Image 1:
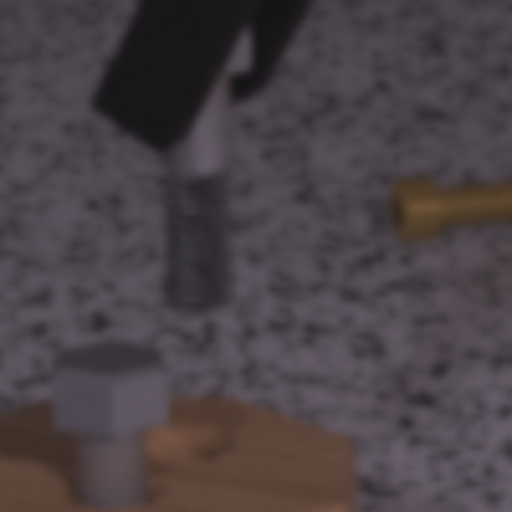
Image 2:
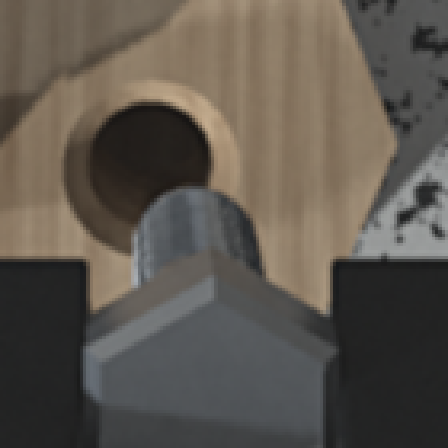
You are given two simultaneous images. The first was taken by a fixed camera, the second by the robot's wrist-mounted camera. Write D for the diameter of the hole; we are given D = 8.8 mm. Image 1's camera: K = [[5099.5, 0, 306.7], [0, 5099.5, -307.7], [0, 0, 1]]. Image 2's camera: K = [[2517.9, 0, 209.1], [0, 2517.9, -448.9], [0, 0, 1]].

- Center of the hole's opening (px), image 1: (181, 443)
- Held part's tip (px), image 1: (200, 307)
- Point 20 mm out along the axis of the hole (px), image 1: (176, 275)
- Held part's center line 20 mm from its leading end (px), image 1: (195, 137)
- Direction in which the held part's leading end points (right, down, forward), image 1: [0.02, 0.98, 0.19]
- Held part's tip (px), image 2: (196, 247)
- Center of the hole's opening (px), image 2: (150, 169)
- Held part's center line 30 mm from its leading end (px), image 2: (208, 394)
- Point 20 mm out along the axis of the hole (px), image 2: (151, 241)
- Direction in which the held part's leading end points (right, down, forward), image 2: [-0.03, 0.03, 1.00]
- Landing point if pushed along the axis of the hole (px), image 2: (191, 191)
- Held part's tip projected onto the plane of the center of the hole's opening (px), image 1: (203, 437)
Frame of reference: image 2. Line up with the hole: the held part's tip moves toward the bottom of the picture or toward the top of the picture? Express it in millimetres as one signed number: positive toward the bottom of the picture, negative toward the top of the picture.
-1.5
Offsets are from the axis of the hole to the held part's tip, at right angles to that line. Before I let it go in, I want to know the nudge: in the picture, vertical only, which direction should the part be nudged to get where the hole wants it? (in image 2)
Up
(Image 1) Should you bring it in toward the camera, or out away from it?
In toward the camera
